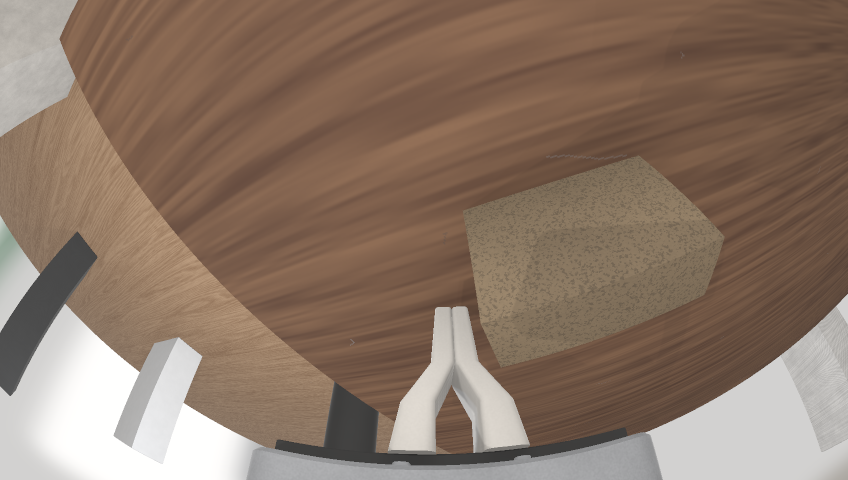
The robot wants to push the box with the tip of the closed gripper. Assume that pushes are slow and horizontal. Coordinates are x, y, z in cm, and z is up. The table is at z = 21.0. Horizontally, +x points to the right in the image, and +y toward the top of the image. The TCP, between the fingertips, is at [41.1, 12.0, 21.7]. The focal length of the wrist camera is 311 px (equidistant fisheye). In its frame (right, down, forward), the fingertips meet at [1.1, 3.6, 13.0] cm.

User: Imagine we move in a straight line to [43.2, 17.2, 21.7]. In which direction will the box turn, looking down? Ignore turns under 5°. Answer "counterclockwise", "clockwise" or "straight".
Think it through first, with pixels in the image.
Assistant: The push goes from [450, 323] to [524, 224].
In the image, it goes mostly up.
The center of mass is at [585, 250]. Projected to the push's height, it's at [567, 219].
The push's line passes left of the center of mass.
Pushing up, left of the center of mass, turns it clockwise.
Answer: clockwise

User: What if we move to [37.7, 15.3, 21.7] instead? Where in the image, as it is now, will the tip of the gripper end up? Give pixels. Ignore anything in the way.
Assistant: [361, 267]
